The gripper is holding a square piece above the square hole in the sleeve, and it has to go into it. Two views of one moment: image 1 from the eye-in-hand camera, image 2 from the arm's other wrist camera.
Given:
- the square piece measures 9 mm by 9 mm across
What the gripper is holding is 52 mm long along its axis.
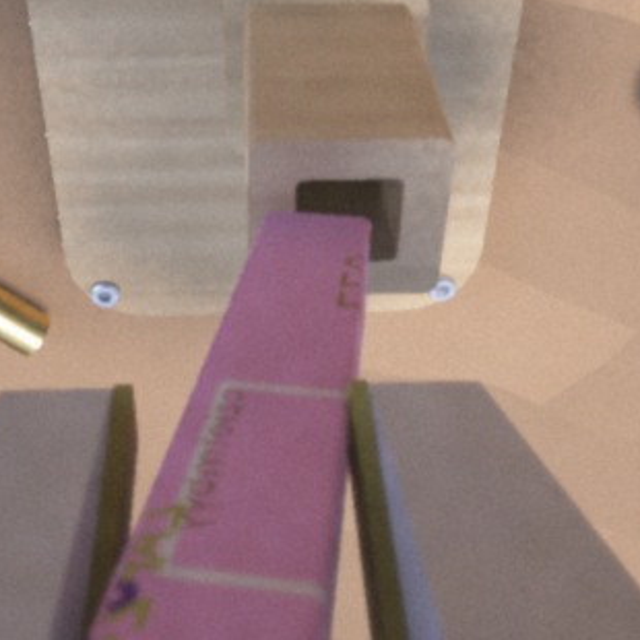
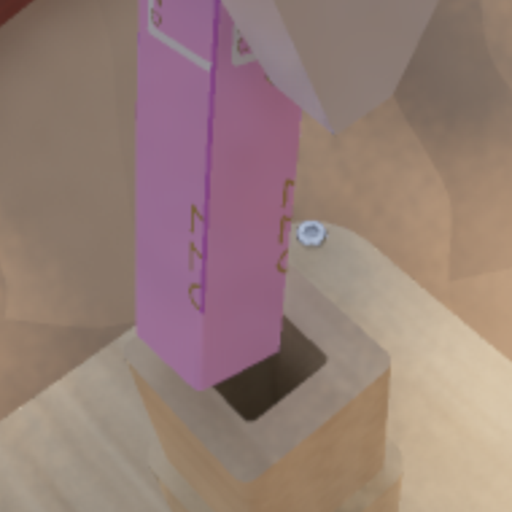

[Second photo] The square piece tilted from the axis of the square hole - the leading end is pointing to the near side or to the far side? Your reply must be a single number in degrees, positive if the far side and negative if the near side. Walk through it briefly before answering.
If it were straight, the square piece would be seen about 29° from end-on
It's seen about 48° from end-on
Its back end leans 48 - 29 = 19° to the far side, so its leading end points to the near side
Answer: -19
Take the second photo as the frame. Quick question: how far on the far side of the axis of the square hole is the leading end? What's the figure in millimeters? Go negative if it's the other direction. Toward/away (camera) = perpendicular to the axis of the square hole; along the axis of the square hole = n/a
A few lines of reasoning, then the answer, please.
The second photo: leading end at (207,341), square hole at (255,357)
The first photo: leading end at (315,263), square hole at (347,222)
Let g be the gap along the axis, d the offset away from the second photo's camera, and s the offset to the right in the second photo
s ≈ -3.7 mm
In the second photo it looks 2.0 mm out along the axis: 0.46 g + 0.89 d + 0.04 s = 2.0
In the first photo it looks 3.1 mm out along the axis: 0.64 g - 0.49 d - 0.6 s = 3.1
Solving: g = 2.3 mm, d = 1.2 mm
Answer: 1.2
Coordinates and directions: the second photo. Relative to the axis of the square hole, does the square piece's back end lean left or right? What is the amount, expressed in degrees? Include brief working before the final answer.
Leading end at (207,341)
30 mm back along its center line: (224,19)
If it were straight, that would be at (153,112)
The difference has a component of 87.3 px right
At about 15.11 px/mm, that's 87.3 / 15.11 = 5.8 mm
Its back end leans asin(5.8 / 30) = 11° that way, so its leading end points left
Answer: right, 11 deg
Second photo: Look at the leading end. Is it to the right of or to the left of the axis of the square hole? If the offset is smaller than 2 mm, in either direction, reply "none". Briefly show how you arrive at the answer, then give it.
Leading end at (207,341), square hole at (255,357)
Gap along the axis ≈ 2.3 mm
Pushed straight in, it lands at (210,353)
Its miss has a component of 42.9 px left
Scale that way ≈ 11.57 px/mm
Offset = 42.9 / 11.57 = 3.7 mm
Answer: left
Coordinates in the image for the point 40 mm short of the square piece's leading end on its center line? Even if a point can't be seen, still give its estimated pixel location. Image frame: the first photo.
(237,585)
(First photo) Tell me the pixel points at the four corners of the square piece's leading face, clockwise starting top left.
(264,210), (370,217), (365,315), (262,306)
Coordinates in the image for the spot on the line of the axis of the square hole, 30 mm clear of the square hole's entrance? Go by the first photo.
(397,530)
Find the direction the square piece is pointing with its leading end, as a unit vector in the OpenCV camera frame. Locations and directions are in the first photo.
[0.16, -0.27, 0.95]
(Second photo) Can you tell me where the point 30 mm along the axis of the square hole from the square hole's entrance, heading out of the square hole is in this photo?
(219,139)
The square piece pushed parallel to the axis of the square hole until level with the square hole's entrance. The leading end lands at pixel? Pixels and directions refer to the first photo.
(313,245)
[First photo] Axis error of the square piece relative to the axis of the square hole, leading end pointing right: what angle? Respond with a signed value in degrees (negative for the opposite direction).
7
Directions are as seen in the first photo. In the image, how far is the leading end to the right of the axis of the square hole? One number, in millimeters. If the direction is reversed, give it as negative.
-3.2
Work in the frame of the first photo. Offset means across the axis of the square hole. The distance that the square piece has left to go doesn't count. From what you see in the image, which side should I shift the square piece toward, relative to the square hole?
The right
